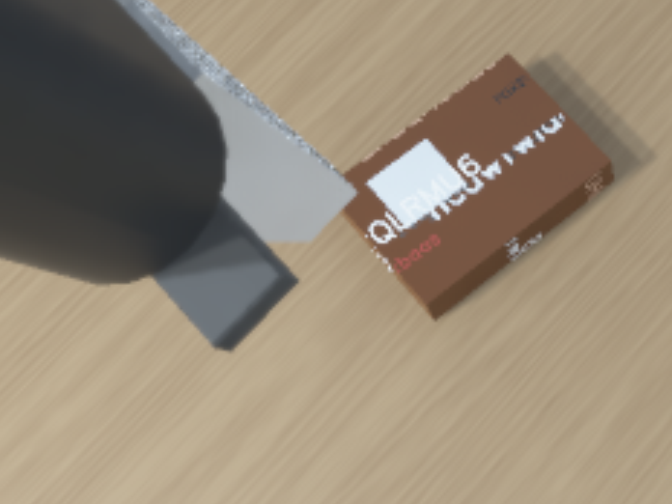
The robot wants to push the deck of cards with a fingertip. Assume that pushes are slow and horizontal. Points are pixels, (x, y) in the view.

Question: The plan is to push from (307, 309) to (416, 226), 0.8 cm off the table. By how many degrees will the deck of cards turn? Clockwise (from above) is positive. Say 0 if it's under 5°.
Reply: 0

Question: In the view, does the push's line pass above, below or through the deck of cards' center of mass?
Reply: Through it

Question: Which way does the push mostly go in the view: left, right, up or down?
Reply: right
